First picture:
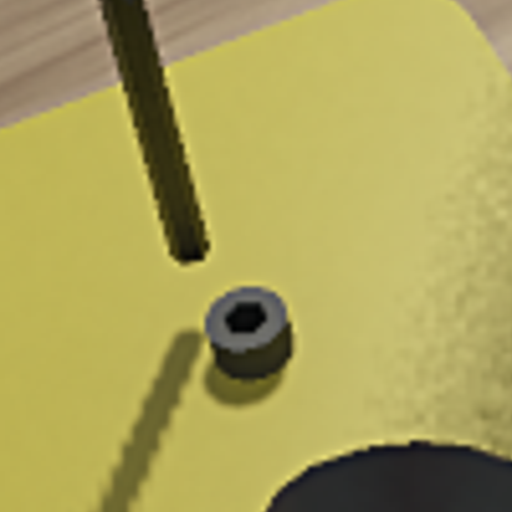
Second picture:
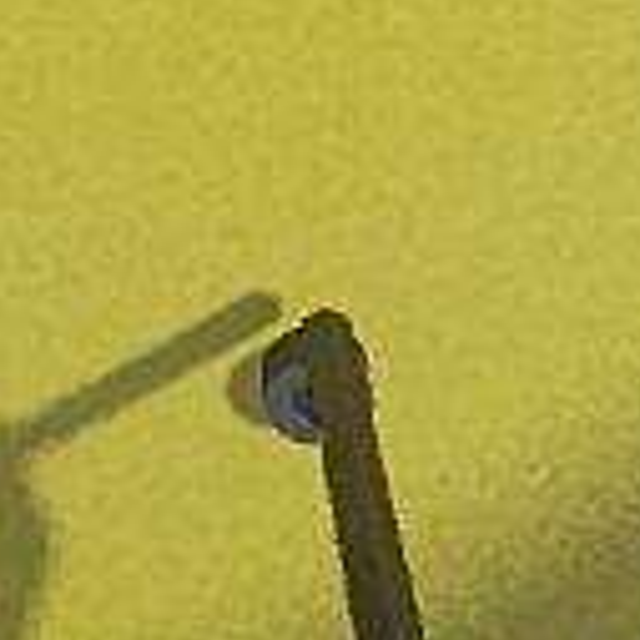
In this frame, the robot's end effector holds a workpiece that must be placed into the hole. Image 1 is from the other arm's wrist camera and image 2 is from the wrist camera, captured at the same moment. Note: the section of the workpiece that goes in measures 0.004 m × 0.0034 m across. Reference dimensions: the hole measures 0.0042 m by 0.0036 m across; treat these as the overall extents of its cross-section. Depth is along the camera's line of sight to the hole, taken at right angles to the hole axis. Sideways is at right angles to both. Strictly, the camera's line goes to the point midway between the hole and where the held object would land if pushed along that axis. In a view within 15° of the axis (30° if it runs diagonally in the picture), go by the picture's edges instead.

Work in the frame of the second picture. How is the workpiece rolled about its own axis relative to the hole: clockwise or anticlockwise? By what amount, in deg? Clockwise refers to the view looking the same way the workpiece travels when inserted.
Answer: Can't tell exactly from this view: somewhere between 1 degree anticlockwise and 29 degrees anticlockwise. A closer look or another angle would help.
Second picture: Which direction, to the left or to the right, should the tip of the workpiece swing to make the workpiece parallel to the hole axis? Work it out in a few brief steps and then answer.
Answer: Tip at (325, 328)
30 mm back along its center line: (383, 615)
If it were straight, that would be at (362, 628)
The difference has a component of 22.8 px to the right
At about 19.24 px/mm, that's 22.8 / 19.24 = 1.2 mm
Its back end leans asin(1.2 / 30) = 2° that way, so its tip points to the left
Answer: Right
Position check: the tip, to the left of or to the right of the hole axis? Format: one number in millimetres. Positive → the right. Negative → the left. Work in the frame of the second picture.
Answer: 1.0
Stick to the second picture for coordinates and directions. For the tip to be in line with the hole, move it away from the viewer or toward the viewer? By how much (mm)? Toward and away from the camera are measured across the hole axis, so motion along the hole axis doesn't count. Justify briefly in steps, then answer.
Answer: The second picture: tip at (325, 328), hole at (319, 404)
The first picture: tip at (190, 253), hole at (245, 317)
Let g be the gap along the axis, d the offset away from the second picture's camera, and s the offset to the right in the second picture
s ≈ 1.0 mm
In the second picture it looks -5.3 mm out along the axis: 0.59 g + 0.8 d - 0.01 s = -5.3
In the first picture it looks 7.6 mm out along the axis: 0.66 g - 0.65 d + 0.37 s = 7.6
Solving: g = 2.6 mm, d = -8.5 mm
Answer: 8.5 mm away
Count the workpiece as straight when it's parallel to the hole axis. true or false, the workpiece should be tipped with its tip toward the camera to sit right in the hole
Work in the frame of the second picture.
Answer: true
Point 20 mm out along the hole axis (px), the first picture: (205, 180)
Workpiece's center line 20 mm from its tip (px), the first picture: (150, 106)
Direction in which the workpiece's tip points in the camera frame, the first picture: [0.03, 0.70, 0.71]
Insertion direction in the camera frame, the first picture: [0.03, 0.67, 0.75]
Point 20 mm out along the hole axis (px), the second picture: (339, 586)
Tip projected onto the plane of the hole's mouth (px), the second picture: (323, 308)
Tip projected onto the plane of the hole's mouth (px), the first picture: (196, 270)
